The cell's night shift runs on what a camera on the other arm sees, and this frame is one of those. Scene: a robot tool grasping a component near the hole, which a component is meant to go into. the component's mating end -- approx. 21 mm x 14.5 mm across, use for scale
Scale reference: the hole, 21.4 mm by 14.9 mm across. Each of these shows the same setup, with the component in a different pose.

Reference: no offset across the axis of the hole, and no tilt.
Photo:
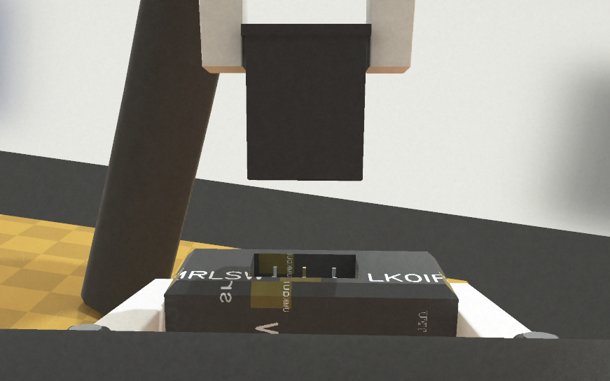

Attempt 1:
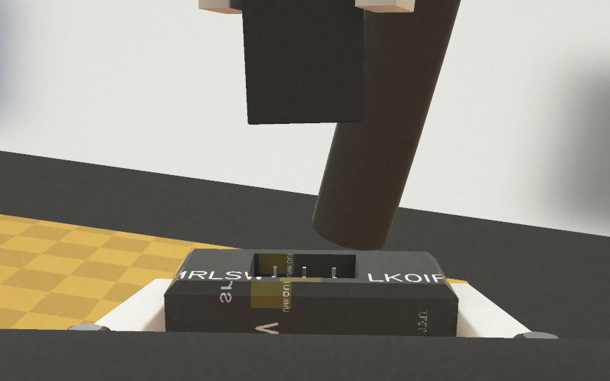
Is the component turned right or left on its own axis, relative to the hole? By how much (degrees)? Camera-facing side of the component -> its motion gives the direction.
0 degrees
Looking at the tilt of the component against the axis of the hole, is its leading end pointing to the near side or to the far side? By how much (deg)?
Far side, 5 degrees
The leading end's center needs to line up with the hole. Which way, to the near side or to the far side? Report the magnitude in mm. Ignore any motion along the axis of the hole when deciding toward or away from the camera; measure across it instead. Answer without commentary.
Near side, 2.3 mm
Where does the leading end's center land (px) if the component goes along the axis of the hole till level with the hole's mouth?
(304,261)
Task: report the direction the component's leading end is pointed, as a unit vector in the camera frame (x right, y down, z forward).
[0.03, 0.95, 0.32]

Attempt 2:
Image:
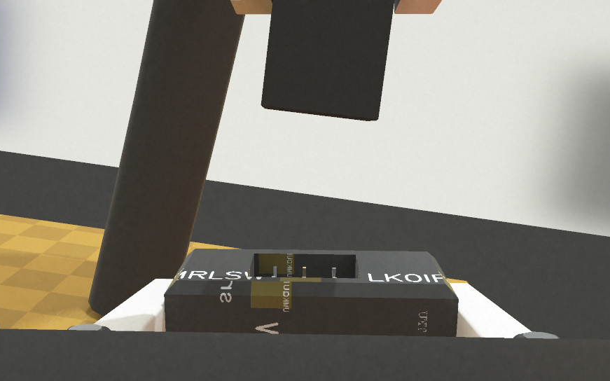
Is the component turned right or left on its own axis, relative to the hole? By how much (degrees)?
Right, 2 degrees
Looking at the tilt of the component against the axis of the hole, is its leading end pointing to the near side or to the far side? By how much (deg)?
Near side, 7 degrees
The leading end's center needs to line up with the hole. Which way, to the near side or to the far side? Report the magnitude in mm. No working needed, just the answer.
Far side, 0.2 mm
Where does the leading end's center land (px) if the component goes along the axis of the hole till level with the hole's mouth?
(315,265)
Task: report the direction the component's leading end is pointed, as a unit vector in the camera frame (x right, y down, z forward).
[-0.12, 0.98, 0.13]

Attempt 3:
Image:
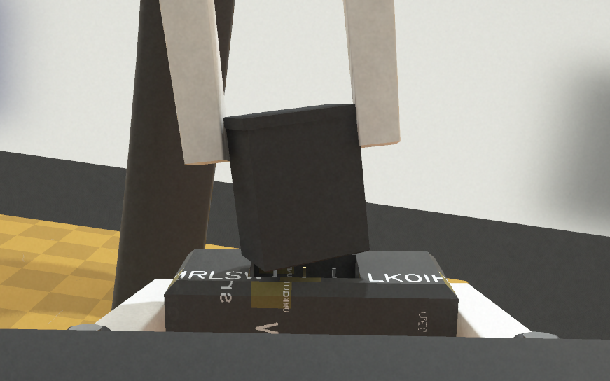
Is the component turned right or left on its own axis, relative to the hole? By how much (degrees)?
Right, 23 degrees
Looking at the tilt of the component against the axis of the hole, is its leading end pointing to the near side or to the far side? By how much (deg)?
Near side, 2 degrees
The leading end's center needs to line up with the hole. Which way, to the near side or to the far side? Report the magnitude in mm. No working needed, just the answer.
Far side, 3.1 mm
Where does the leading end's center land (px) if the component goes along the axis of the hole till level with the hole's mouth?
(303,270)
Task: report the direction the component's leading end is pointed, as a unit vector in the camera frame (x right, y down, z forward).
[0.11, 0.98, 0.19]

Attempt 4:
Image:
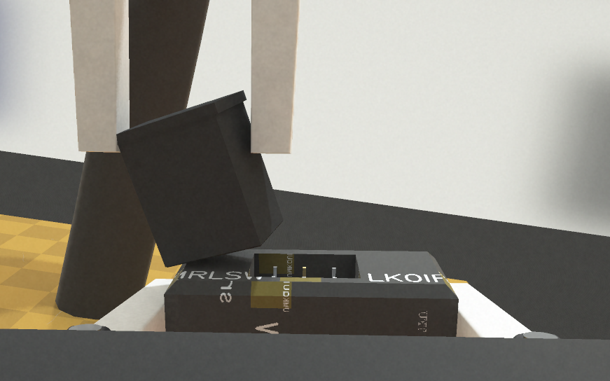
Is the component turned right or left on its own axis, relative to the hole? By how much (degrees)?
Left, 15 degrees
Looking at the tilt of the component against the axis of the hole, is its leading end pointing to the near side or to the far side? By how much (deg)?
Near side, 1 degree
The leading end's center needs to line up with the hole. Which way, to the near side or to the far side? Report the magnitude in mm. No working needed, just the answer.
Near side, 2.1 mm
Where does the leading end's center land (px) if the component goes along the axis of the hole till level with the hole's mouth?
(226,262)
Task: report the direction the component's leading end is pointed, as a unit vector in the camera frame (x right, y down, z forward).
[0.31, 0.92, 0.21]

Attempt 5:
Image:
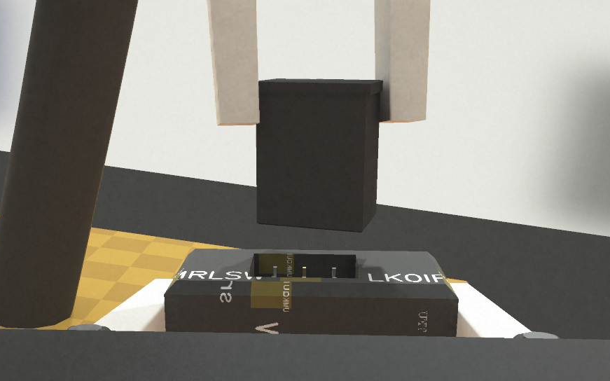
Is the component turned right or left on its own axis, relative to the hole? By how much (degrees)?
Left, 15 degrees
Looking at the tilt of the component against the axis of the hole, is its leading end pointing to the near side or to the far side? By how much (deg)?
0 degrees
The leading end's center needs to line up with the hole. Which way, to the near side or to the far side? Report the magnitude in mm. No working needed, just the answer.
Near side, 4.1 mm
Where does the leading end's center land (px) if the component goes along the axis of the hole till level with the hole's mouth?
(317,259)
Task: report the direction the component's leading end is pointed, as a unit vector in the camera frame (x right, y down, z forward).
[0.00, 0.97, 0.23]

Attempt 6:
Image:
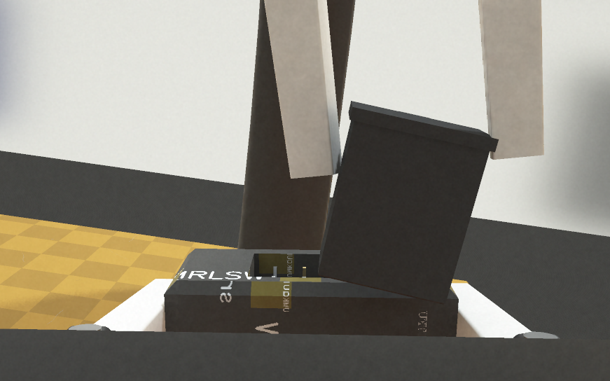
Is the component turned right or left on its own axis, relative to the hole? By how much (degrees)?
Left, 2 degrees
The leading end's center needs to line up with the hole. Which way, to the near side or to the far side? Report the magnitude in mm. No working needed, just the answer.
Far side, 16.8 mm
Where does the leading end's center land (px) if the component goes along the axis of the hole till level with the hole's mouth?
(377,297)
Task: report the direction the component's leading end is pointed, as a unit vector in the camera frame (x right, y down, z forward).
[-0.21, 0.95, 0.23]

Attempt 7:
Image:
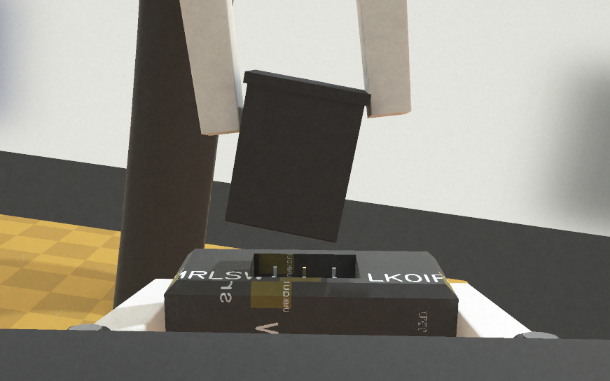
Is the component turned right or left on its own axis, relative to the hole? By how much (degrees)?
Left, 3 degrees
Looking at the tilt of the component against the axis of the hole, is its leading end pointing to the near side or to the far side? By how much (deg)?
0 degrees
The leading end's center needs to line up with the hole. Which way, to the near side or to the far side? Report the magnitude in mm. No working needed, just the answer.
Far side, 0.6 mm
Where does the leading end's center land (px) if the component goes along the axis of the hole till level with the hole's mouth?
(283,266)
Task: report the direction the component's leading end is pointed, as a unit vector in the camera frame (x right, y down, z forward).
[-0.18, 0.96, 0.24]
